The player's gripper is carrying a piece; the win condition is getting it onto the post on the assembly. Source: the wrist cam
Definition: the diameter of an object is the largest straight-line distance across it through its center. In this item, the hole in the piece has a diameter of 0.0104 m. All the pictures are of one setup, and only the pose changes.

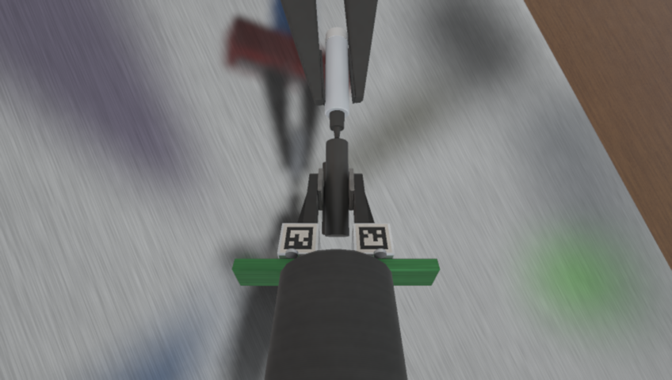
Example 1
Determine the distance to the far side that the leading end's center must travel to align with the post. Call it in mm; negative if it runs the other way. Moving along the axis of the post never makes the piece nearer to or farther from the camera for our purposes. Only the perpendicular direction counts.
0.0

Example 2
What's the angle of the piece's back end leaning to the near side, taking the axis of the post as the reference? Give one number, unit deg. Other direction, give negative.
0
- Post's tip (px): [337, 138]
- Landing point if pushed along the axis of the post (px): [337, 138]

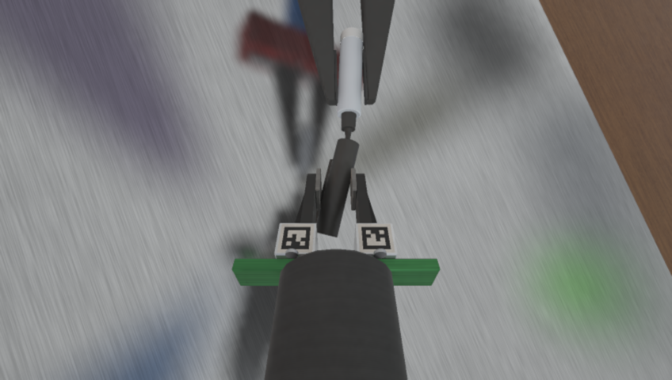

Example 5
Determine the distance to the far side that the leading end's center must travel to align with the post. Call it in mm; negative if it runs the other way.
2.4

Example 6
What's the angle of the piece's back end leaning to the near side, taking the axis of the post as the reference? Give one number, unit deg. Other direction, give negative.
-3
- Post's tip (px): [347, 139]
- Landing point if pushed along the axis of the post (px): [348, 137]

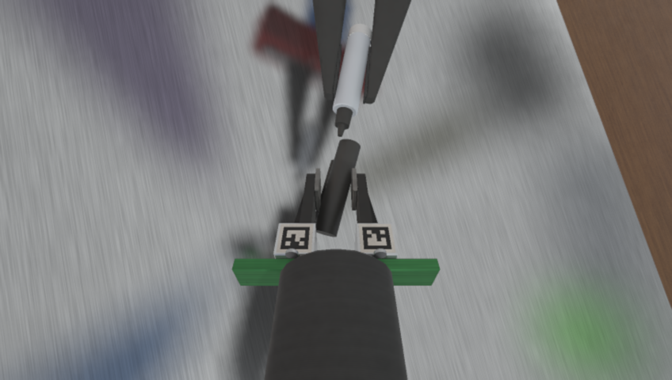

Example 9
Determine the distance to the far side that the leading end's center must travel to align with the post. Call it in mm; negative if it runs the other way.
-7.0

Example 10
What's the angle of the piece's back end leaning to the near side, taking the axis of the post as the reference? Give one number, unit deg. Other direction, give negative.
0
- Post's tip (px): [339, 135]
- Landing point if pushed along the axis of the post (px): [350, 143]

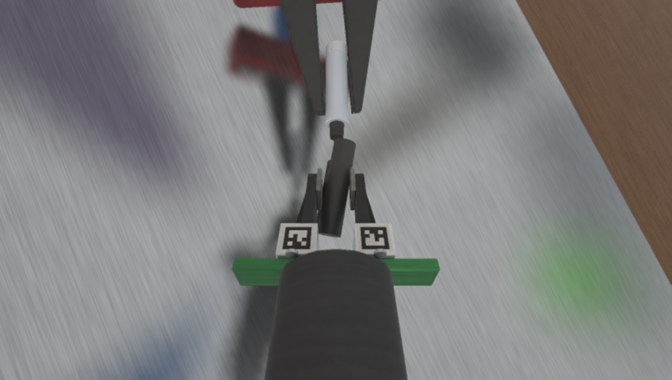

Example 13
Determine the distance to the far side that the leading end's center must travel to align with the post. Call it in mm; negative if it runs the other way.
9.1

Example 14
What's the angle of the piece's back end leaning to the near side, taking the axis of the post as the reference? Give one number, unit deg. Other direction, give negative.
0
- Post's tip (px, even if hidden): [336, 147]
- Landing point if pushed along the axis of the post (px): [345, 141]

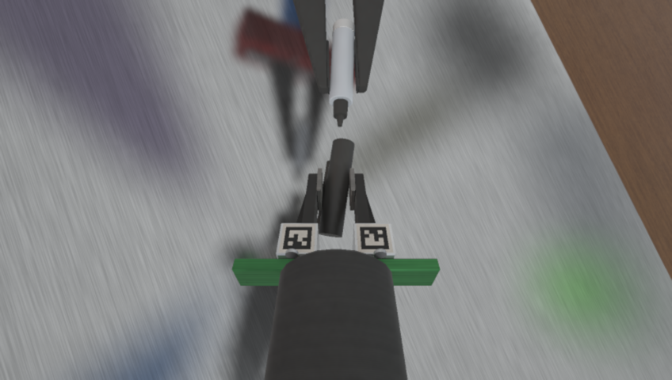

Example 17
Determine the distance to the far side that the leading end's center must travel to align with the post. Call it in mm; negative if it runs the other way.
2.1

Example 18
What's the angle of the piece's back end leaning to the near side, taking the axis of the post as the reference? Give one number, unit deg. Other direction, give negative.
0
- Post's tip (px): [339, 125]
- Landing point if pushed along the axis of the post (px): [344, 124]

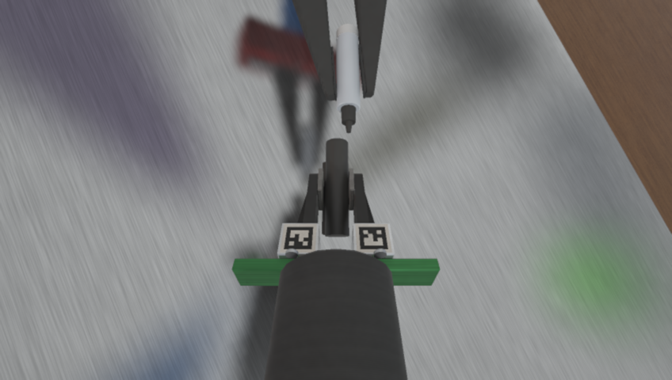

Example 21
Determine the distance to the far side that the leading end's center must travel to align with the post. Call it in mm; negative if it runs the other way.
2.9

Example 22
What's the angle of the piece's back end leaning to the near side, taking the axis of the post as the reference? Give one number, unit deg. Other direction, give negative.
0
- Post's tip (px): [348, 132]
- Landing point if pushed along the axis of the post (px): [337, 130]

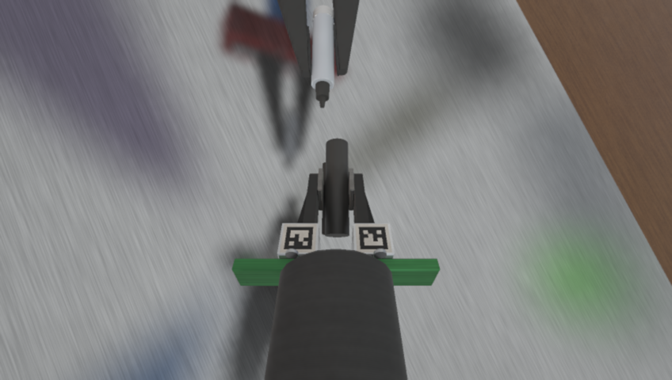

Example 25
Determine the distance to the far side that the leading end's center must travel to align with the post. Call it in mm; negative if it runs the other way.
6.1

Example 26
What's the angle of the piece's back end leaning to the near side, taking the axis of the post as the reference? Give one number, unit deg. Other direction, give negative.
2
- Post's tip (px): [322, 107]
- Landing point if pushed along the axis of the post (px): [336, 102]

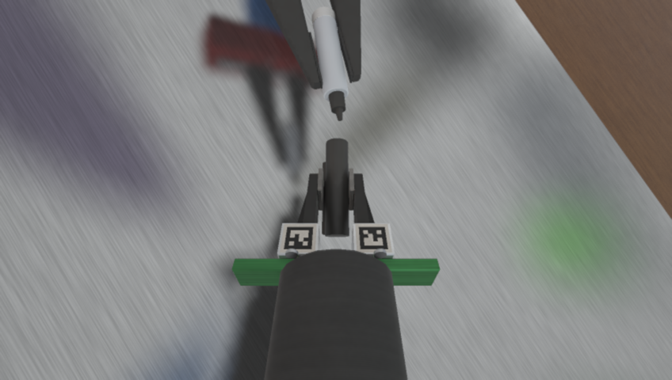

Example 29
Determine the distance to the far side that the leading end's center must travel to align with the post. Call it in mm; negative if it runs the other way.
-7.7

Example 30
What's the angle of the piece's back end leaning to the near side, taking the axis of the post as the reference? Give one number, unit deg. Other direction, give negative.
1
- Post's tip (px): [340, 119]
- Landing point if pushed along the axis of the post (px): [334, 127]
